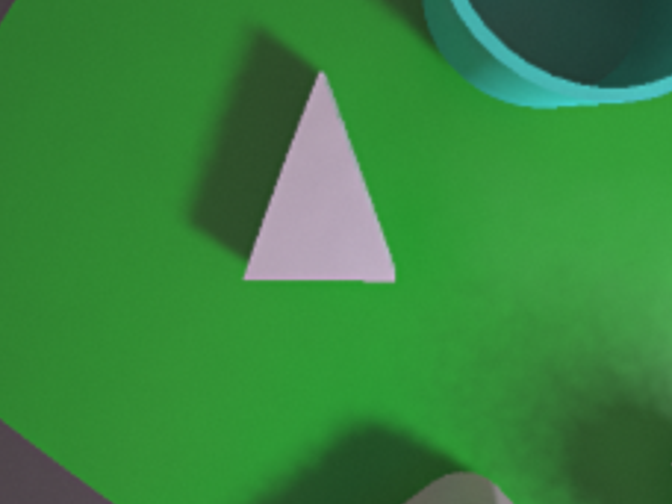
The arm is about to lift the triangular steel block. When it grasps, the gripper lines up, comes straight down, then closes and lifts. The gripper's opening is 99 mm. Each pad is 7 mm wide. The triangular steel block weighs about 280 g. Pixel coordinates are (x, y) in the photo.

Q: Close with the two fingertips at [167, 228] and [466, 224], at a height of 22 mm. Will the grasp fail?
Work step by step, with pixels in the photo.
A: Way in: clear.
Between the pads: nothing. They close 2 mm short of it.
Answer: Yes.
